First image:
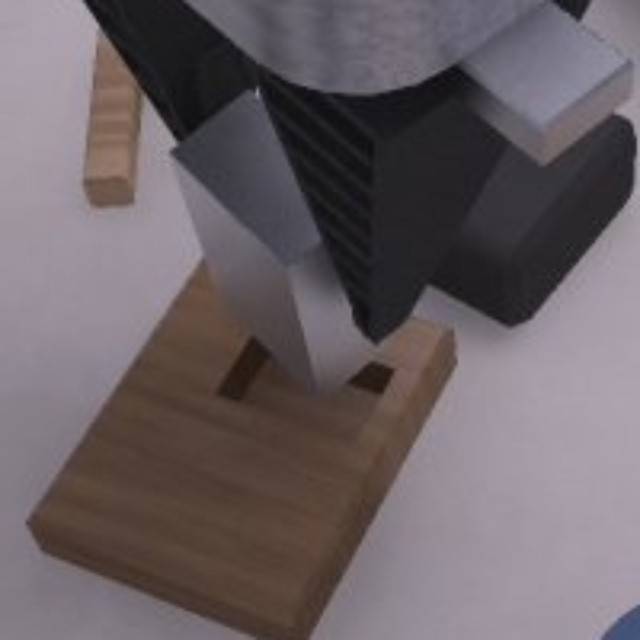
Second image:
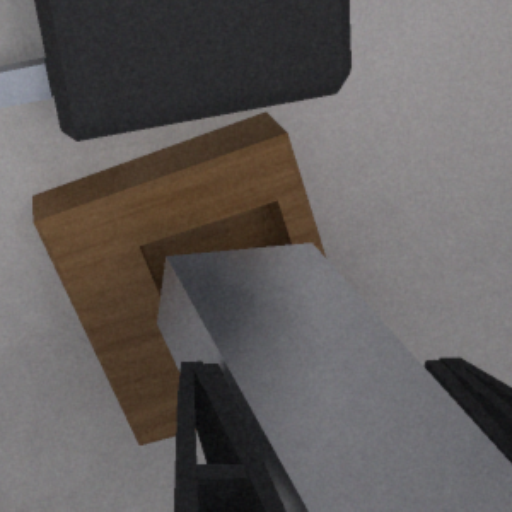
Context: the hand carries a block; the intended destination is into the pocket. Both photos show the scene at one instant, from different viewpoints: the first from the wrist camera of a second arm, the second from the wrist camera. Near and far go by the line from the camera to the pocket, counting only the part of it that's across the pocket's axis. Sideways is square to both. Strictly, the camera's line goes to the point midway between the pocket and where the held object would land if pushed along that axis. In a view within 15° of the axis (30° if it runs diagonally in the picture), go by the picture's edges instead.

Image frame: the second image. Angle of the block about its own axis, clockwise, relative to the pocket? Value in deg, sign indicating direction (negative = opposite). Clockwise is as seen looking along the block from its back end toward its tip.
23

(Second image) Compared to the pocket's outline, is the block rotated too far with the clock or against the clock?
with

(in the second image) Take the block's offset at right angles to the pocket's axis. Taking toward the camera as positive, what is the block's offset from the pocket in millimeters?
3.6 mm

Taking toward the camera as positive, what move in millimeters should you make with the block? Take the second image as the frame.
-3.6 mm

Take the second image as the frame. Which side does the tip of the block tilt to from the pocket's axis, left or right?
Left

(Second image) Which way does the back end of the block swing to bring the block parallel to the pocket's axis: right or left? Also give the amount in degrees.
Left, 5 degrees

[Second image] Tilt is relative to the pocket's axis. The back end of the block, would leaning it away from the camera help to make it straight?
No

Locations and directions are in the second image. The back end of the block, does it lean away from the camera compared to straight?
Yes
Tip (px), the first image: (304, 323)
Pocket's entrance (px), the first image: (305, 381)
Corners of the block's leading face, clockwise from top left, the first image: (220, 302), (288, 246), (389, 344), (321, 403)
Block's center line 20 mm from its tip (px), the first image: (290, 268)
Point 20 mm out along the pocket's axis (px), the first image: (289, 311)
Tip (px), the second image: (232, 283)
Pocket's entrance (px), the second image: (219, 258)
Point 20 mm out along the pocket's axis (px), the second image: (257, 331)
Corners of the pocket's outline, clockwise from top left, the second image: (139, 246), (277, 200), (300, 270), (166, 311)
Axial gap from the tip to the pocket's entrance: 12.1 mm
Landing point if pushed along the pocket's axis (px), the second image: (212, 243)
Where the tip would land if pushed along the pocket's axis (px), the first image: (313, 364)
